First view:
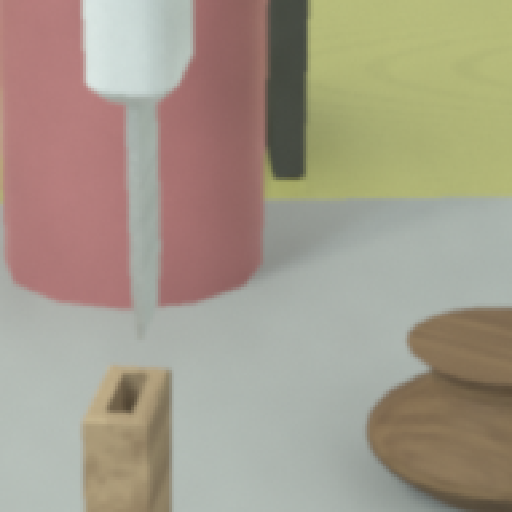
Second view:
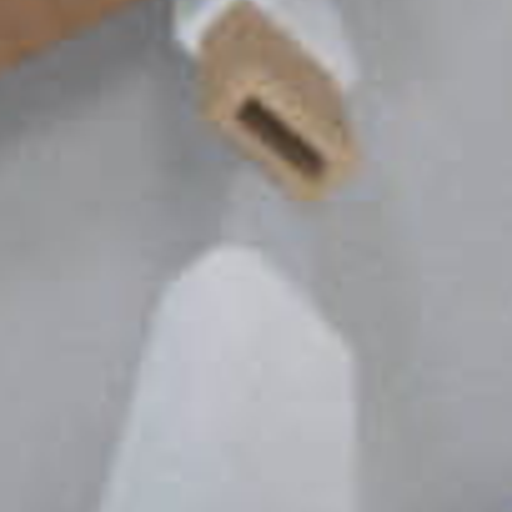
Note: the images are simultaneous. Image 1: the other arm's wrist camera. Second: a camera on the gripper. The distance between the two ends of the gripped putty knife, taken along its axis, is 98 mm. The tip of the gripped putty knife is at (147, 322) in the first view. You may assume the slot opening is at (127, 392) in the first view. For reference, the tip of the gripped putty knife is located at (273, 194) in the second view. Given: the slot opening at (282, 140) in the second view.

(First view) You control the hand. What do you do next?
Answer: Tilt the gripped putty knife's tail end 8 deg further from the camera, pivoting on its tip. Shift the gripped putty knife 3 mm to the left. Then push it straight in.
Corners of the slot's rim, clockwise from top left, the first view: (123, 371), (149, 373), (132, 413), (104, 411)
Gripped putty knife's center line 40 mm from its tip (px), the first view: (139, 28)
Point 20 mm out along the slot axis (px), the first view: (125, 247)
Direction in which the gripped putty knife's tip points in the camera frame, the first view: [0.04, 0.85, 0.53]
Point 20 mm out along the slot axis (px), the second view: (296, 218)
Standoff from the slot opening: 10 mm
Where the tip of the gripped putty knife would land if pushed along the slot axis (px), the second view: (268, 157)
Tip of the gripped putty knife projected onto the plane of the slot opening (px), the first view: (147, 392)
